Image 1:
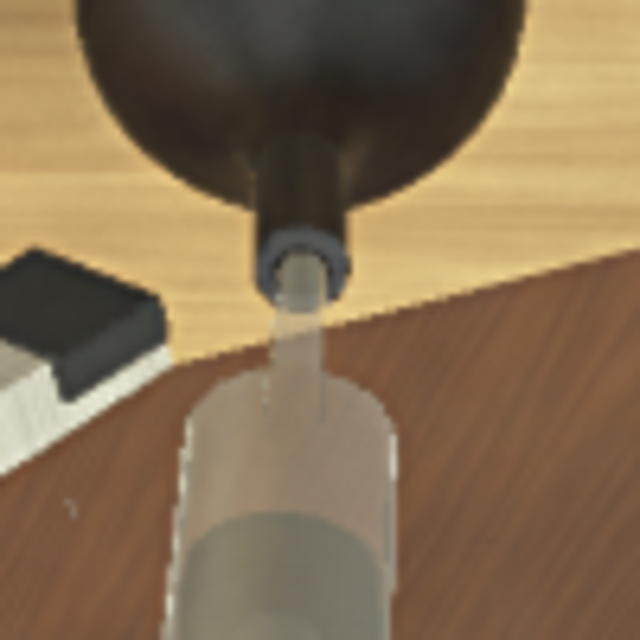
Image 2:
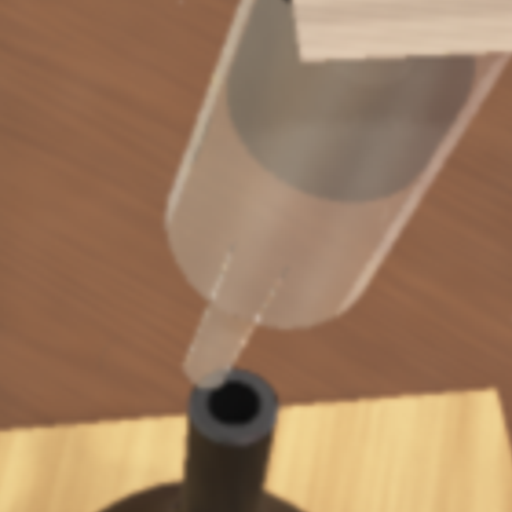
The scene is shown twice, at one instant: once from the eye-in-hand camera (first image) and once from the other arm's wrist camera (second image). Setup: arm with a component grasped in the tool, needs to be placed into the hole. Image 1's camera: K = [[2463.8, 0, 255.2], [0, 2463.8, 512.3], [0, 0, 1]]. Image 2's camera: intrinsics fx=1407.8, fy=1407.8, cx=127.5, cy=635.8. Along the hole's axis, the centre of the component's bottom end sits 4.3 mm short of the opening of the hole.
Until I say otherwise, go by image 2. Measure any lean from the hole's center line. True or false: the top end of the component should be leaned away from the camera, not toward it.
True

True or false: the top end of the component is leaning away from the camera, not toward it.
False

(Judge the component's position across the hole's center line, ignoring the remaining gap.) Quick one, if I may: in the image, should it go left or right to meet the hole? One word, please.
right

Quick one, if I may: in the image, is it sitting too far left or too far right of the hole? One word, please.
left

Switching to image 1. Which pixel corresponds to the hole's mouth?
(301, 273)

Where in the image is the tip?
(302, 268)

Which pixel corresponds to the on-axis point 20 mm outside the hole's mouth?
(302, 403)

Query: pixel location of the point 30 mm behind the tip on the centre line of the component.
(283, 543)

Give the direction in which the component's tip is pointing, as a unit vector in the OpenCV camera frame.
[0.06, -0.73, 0.68]

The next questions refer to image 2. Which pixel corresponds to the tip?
(205, 369)

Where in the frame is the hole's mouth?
(234, 403)

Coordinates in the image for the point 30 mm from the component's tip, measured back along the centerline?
(315, 144)

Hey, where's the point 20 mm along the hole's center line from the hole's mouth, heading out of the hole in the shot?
(253, 255)

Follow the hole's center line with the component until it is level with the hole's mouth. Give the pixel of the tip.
(202, 397)

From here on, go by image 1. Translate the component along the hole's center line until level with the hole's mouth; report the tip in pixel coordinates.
(302, 242)

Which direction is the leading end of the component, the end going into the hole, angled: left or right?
right

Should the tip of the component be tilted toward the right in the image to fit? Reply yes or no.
no
